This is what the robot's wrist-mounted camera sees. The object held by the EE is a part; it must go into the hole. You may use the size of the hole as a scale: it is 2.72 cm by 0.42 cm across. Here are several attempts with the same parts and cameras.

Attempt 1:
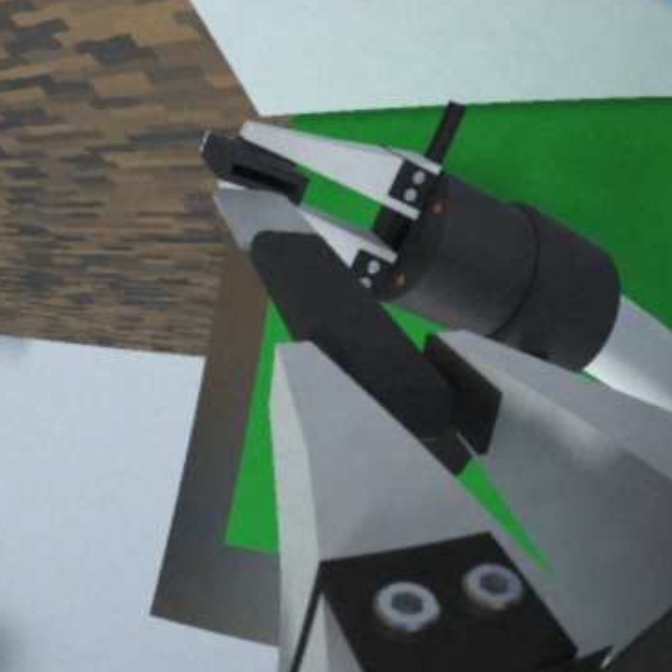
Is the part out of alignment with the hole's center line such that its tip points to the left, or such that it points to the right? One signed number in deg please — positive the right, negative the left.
3
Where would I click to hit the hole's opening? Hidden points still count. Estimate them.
(265, 179)
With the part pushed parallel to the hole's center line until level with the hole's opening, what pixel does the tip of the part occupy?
(237, 181)

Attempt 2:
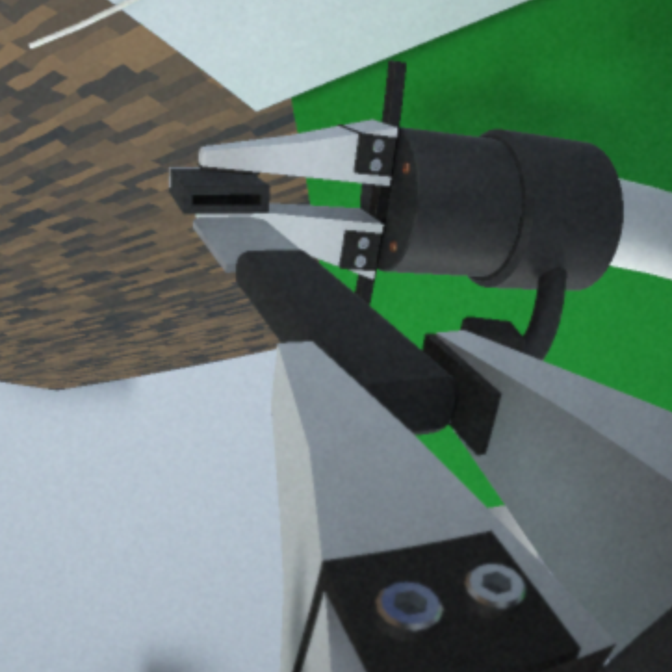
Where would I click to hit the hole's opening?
(227, 200)
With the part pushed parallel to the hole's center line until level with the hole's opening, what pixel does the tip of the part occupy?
(211, 203)

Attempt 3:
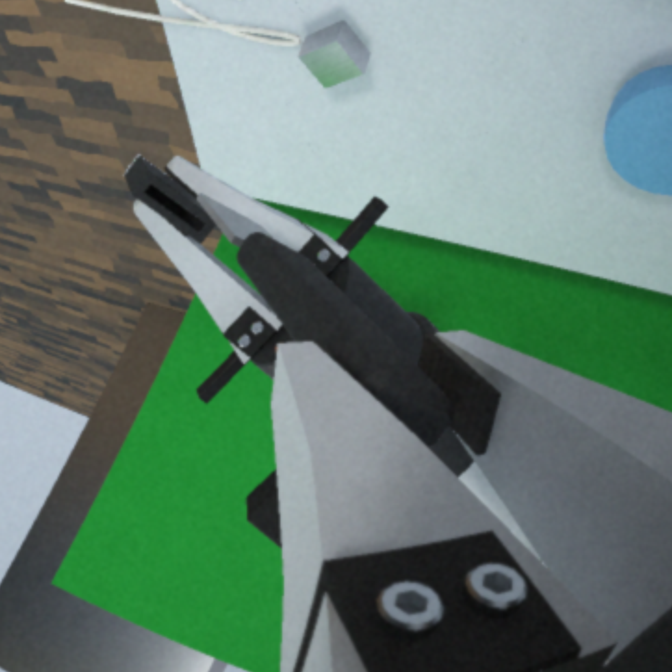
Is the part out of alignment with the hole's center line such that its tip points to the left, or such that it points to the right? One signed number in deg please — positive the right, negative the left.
0
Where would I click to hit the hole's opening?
(175, 208)
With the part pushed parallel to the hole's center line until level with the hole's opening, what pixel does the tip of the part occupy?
(211, 192)

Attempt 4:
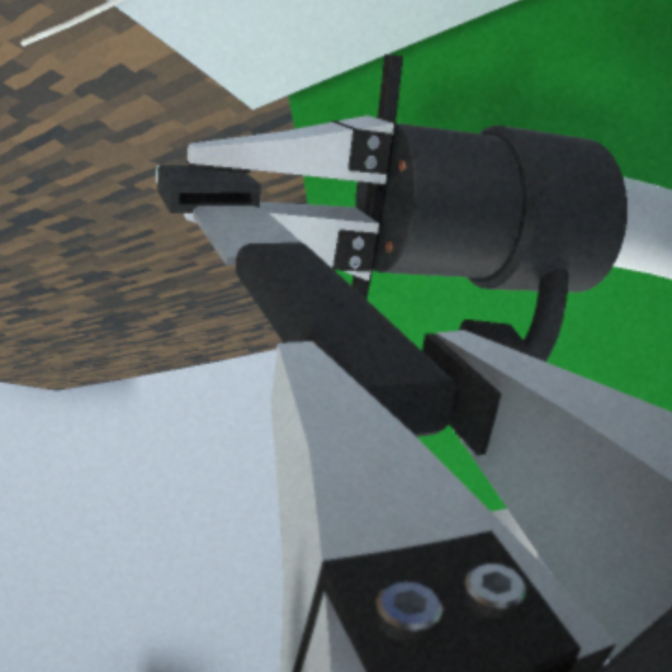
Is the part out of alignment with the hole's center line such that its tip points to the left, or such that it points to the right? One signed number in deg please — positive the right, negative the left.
0
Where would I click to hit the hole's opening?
(215, 198)
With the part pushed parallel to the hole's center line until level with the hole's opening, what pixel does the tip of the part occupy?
(215, 198)

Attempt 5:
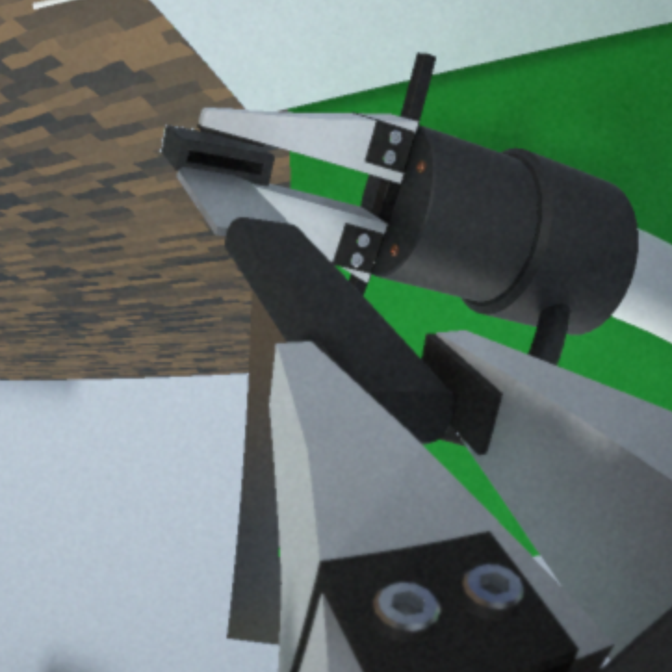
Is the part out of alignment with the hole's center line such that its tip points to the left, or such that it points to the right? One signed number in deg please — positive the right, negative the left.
-3
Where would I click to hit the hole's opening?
(226, 163)
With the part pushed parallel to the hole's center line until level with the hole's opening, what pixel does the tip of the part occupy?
(207, 172)

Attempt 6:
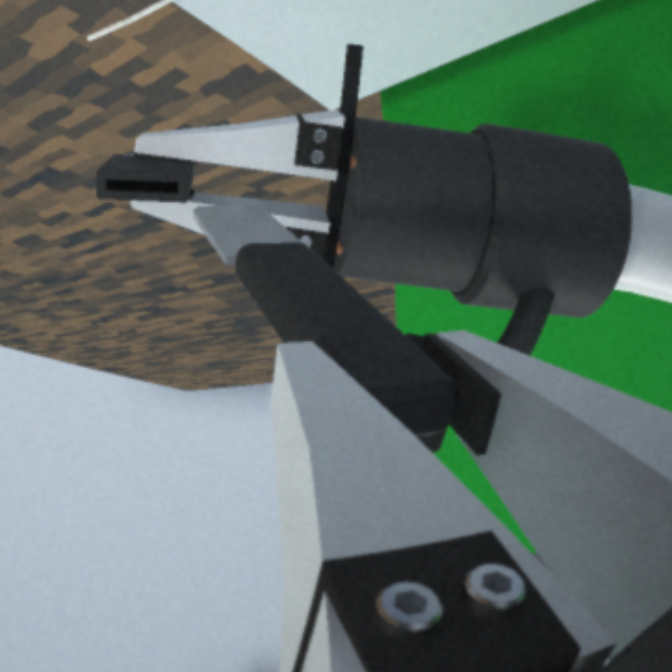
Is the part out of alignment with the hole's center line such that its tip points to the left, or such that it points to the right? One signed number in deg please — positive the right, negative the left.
-13
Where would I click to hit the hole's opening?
(141, 186)
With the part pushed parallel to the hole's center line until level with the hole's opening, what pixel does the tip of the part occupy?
(224, 198)

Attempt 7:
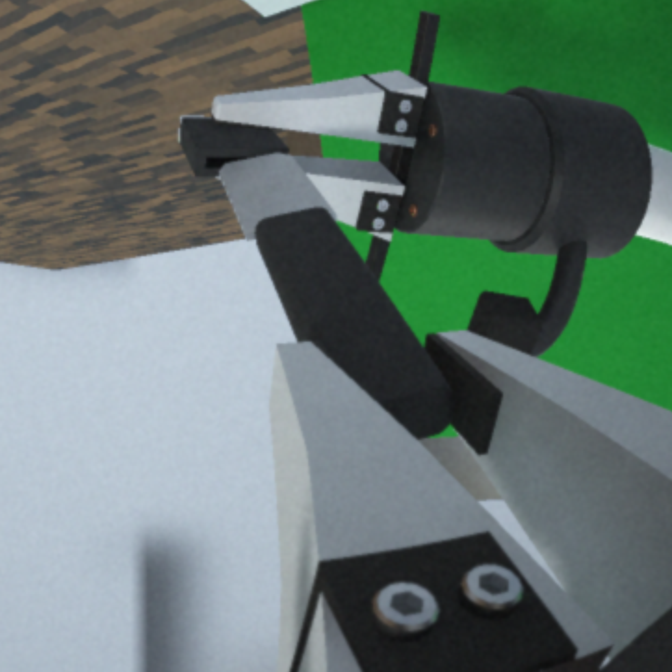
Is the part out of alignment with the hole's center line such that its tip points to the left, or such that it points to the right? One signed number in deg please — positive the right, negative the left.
4
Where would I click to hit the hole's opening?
(242, 162)
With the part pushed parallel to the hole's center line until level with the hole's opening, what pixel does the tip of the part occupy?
(246, 151)

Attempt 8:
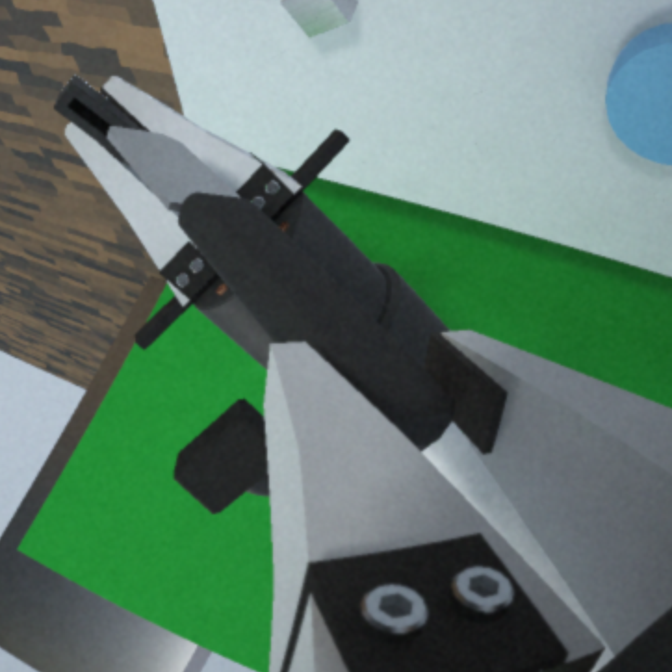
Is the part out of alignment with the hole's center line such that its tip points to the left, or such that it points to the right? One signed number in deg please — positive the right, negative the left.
-15
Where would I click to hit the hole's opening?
(101, 125)
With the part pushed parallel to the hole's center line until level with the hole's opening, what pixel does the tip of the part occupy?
(133, 124)
